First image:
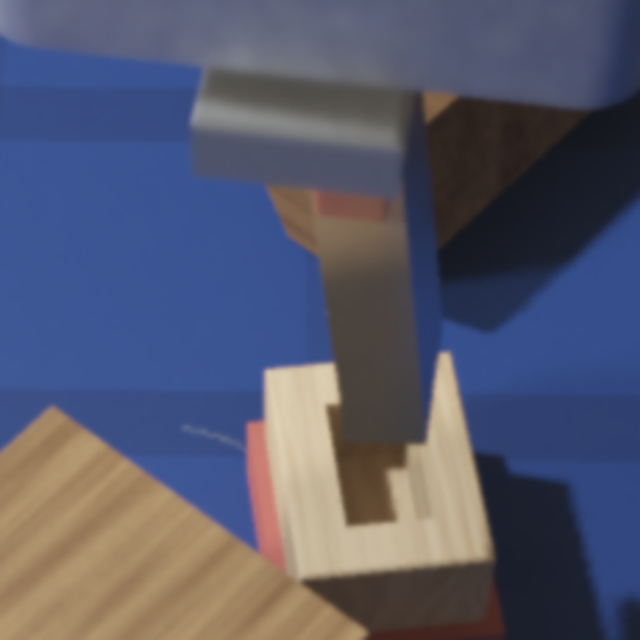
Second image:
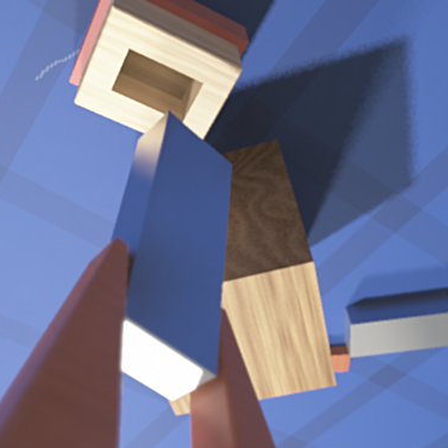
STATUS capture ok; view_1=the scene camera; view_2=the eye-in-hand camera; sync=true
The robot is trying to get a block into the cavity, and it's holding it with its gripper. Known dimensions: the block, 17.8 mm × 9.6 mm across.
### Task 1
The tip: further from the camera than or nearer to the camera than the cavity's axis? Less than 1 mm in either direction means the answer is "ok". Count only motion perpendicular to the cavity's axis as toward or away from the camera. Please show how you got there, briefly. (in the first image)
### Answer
The first image: tip at (394, 386), cavity at (377, 460)
The second image: tip at (185, 151), cavity at (157, 86)
Let g be the gap along the axis, d the offset away from the first image's camera, and s the offset to the right in the first image
s ≈ 1.3 mm
In the first image it looks 8.8 mm out along the axis: 0.57 g + 0.82 d = 8.8
In the second image it looks 12.7 mm out along the axis: 0.4 g - 0.56 d - 0.73 s = 12.7
Solving: g = 24.9 mm, d = -6.6 mm
Answer: nearer
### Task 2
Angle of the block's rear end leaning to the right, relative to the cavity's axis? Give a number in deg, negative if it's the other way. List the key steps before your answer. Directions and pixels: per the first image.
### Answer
Tip at (394, 386)
20 mm back along its center line: (381, 269)
If it were straight, that would be at (404, 278)
The difference has a component of 23.4 px to the left
At about 9.06 px/mm, that's 23.4 / 9.06 = 2.6 mm
Its rear end leans asin(2.6 / 20) = 7° that way, so its tip points to the right
Answer: -7
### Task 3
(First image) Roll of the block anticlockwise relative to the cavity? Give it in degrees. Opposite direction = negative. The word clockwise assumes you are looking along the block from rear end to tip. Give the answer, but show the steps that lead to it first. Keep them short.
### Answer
Across its tip, its midline runs from (354, 385) to (435, 388)
Matched to the cavity, that would run from (354, 393) to (435, 379)
So it's rolled about 16° clockwise
Answer: -16
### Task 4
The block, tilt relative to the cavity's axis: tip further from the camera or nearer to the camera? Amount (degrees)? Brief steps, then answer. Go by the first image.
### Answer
If it were straight, the block would be seen about 37° from end-on
It's seen about 41° from end-on
Its rear end leans 41 - 37 = 4° further from the camera, so its tip points nearer to the camera
Answer: 4 deg nearer
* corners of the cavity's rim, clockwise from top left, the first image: (324, 404), (408, 396), (433, 518), (345, 527)
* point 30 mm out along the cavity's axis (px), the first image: (390, 313)
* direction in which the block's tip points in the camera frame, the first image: [0.13, 0.63, 0.77]
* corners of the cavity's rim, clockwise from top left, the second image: (128, 47), (204, 83), (182, 122), (110, 90)
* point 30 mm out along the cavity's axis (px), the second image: (156, 149)
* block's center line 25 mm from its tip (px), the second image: (172, 227)
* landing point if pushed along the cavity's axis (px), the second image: (182, 99)
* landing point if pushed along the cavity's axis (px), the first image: (384, 505)
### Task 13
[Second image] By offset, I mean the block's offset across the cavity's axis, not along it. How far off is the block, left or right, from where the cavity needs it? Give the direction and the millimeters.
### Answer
5.9 mm right
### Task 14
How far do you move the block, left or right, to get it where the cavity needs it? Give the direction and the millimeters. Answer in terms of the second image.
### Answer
5.9 mm left
